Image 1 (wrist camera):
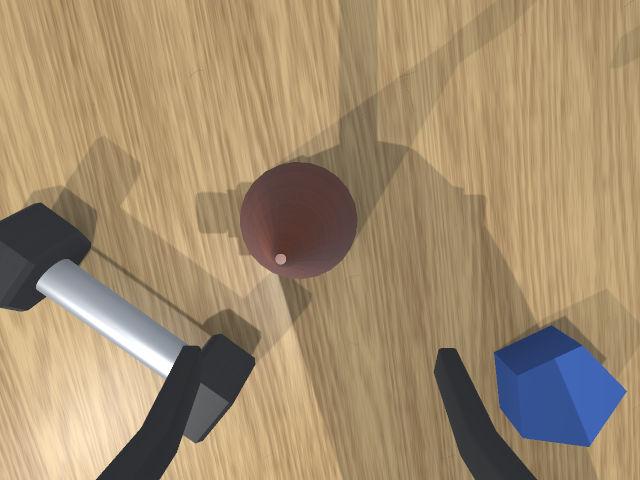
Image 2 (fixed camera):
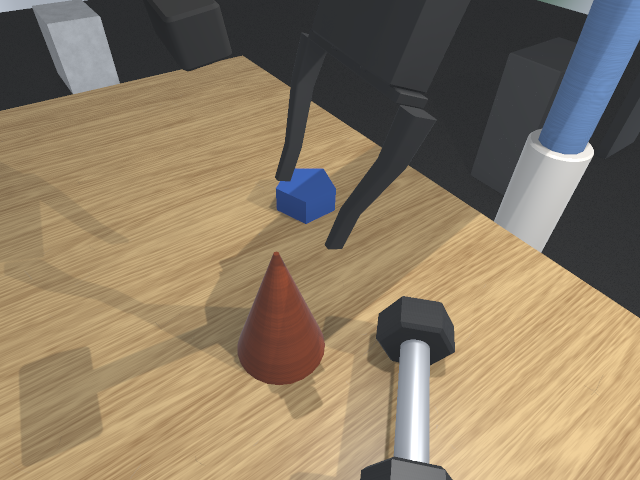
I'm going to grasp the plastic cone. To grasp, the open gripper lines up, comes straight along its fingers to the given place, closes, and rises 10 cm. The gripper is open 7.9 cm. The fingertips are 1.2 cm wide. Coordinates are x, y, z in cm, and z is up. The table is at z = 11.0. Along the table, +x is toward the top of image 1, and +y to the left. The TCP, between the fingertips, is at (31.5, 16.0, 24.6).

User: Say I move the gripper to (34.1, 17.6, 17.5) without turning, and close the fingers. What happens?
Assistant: It's held firmly, and lifts cleanly.

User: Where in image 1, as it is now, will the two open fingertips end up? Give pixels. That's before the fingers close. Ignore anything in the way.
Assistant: (211, 246) and (367, 248)

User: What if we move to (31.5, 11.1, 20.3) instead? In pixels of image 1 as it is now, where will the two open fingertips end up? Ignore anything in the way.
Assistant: (341, 315) and (518, 316)

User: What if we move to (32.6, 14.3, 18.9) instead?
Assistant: (274, 282) and (439, 283)

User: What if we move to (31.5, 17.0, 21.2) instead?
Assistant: (203, 321) and (388, 323)

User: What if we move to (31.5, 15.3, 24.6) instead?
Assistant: (225, 359) and (458, 361)
